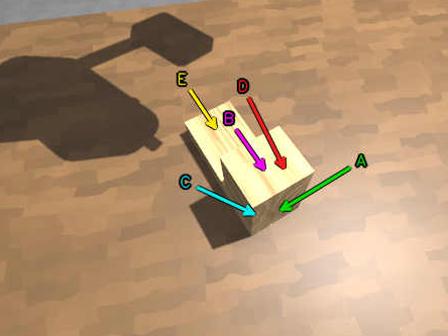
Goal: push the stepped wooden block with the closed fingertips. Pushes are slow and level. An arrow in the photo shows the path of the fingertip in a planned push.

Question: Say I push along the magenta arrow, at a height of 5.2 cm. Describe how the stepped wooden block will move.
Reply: It slides along with almost no turn.
